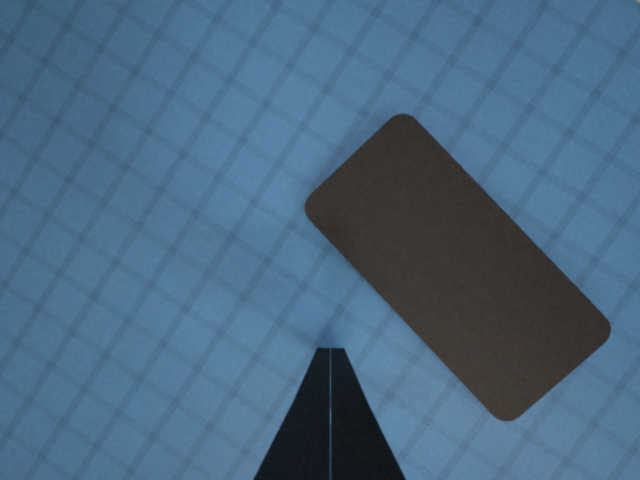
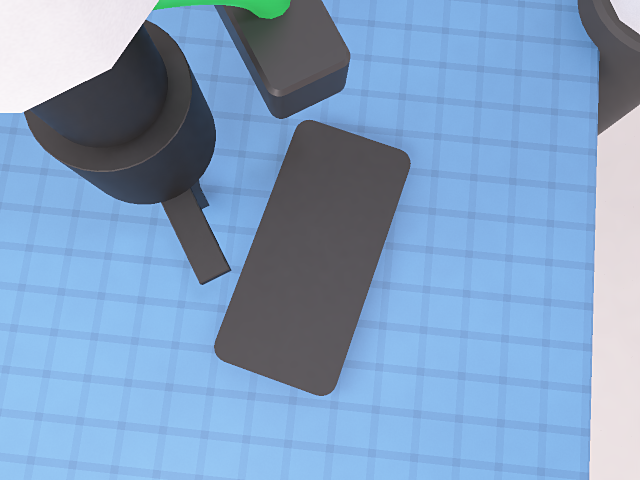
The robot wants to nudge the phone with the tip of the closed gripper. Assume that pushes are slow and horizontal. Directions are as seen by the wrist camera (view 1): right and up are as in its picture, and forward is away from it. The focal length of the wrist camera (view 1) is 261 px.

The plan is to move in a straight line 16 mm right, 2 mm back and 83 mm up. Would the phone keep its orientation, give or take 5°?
No

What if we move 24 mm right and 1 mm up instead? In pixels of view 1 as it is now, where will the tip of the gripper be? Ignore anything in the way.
(378, 352)
